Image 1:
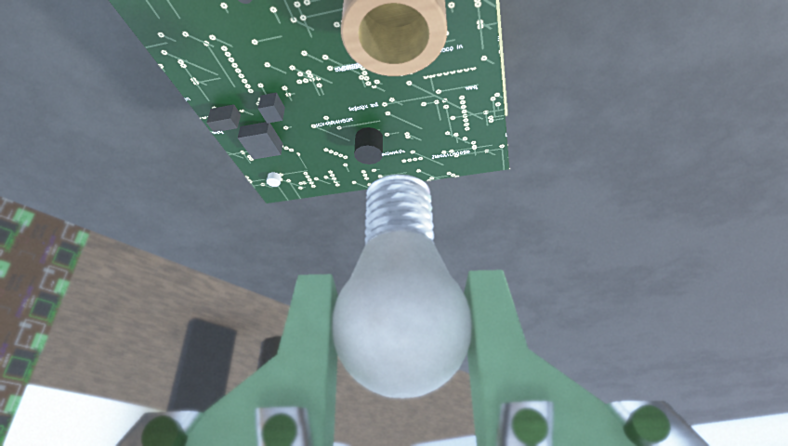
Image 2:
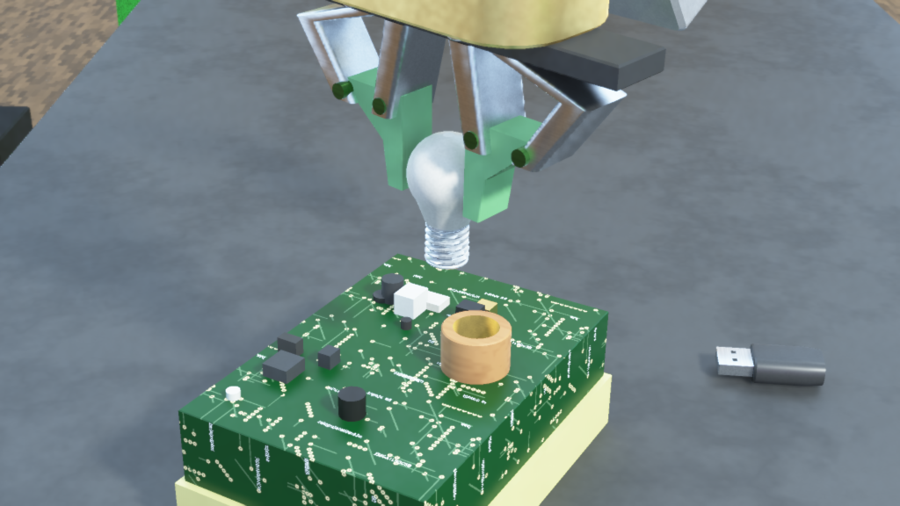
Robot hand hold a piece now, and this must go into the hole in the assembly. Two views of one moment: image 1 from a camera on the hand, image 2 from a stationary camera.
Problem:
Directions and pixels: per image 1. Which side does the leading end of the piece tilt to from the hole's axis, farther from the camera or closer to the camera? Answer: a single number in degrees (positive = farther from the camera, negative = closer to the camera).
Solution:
-1

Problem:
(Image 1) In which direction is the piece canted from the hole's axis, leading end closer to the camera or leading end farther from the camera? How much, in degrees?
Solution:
1° closer

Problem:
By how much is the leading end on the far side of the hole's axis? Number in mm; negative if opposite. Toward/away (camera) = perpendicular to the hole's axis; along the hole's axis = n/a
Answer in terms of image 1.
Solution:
+13.9

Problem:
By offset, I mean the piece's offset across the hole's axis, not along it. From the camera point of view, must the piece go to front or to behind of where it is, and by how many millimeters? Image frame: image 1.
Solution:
To front, 13.9 mm

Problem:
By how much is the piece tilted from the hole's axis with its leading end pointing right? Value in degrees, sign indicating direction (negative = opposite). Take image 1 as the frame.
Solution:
-1
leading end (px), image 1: (398,192)
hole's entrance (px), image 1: (393,35)
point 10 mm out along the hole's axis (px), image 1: (393,70)
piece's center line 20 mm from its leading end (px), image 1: (400,292)
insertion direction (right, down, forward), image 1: [0.01, -0.84, 0.55]
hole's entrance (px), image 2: (476,326)
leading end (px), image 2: (446,259)
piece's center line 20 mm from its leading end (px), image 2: (448,192)
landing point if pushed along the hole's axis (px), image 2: (445,345)
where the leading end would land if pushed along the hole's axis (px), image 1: (398,91)
